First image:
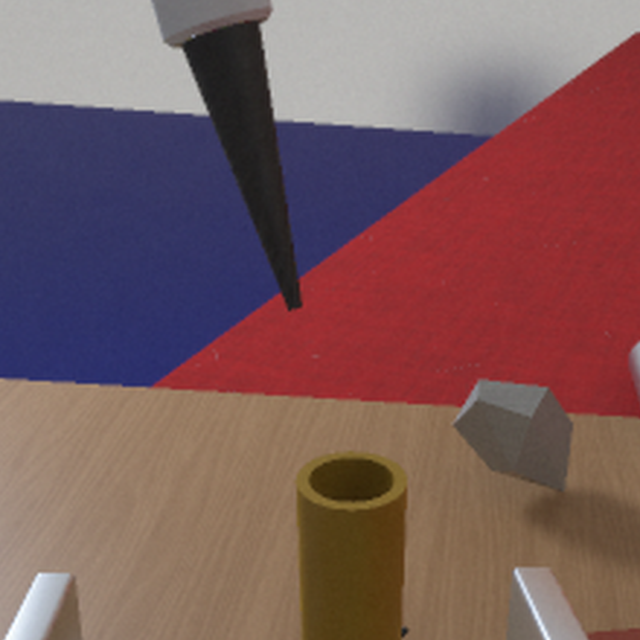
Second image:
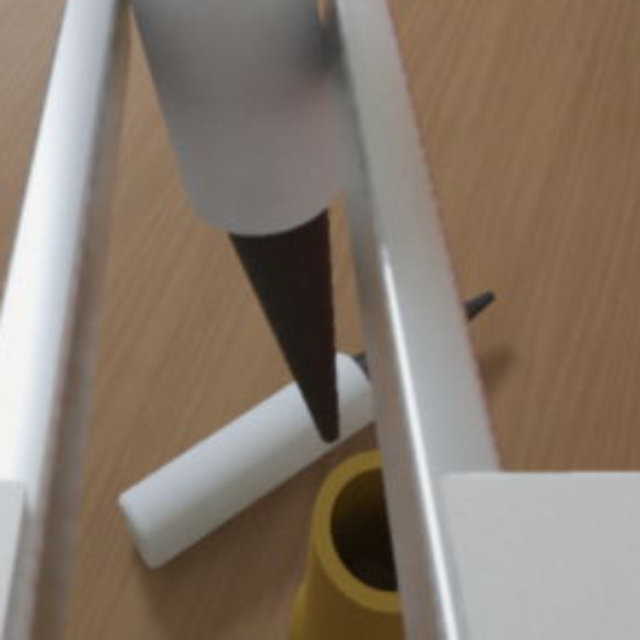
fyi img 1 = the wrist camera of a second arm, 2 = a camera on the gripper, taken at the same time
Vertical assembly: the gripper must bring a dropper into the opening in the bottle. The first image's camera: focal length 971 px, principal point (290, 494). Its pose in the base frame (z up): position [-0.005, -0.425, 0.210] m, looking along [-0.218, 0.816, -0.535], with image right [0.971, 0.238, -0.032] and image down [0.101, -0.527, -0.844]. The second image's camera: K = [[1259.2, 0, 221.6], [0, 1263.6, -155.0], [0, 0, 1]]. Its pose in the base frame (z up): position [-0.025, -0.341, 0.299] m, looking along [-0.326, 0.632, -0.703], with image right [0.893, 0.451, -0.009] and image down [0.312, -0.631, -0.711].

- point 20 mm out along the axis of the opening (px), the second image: (401, 472)
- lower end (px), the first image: (295, 308)
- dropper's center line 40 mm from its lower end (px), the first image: (219, 30)
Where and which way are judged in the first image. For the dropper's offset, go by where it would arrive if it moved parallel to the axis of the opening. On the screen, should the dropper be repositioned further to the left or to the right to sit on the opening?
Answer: It should be repositioned further to the right.
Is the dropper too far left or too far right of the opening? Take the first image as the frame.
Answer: left
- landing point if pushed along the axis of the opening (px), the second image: (317, 530)
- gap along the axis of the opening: 32.4 mm
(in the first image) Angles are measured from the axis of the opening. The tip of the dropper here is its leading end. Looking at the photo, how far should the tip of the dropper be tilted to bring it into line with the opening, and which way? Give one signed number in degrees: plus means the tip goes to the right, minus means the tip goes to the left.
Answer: -13.9°
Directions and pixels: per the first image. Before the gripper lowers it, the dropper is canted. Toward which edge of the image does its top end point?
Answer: Left
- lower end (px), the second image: (330, 433)
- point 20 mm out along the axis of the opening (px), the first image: (351, 373)
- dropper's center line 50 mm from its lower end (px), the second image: (247, 95)
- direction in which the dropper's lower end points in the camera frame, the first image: [0.27, 0.90, 0.34]
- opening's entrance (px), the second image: (386, 528)
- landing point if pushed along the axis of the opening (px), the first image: (301, 487)
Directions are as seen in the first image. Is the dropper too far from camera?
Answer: No
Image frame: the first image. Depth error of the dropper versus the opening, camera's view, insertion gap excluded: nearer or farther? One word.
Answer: nearer
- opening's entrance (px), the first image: (351, 479)
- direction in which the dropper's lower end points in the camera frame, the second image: [0.19, 0.85, 0.49]
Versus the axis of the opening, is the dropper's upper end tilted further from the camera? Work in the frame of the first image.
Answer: yes
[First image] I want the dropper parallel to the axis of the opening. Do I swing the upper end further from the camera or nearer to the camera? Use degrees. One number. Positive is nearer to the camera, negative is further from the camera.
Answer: 11.4
